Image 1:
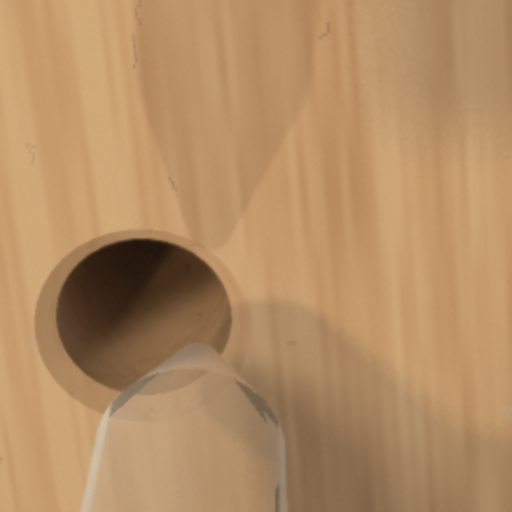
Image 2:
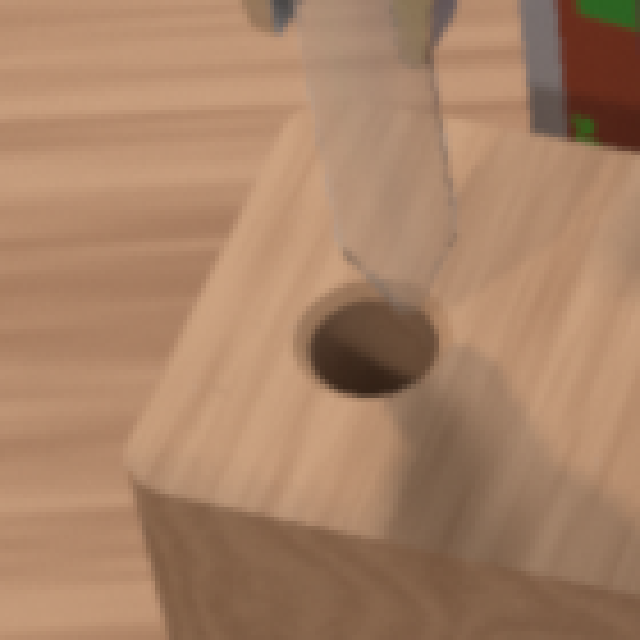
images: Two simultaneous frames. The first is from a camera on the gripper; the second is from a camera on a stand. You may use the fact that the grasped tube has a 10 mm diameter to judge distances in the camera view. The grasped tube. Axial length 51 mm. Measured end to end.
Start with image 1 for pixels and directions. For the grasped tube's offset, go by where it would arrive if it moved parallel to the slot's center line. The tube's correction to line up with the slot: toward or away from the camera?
Away
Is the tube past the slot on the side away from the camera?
No
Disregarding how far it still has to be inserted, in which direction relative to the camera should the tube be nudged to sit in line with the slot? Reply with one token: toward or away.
away
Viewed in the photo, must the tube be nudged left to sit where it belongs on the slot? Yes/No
Yes
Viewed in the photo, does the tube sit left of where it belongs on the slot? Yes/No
No
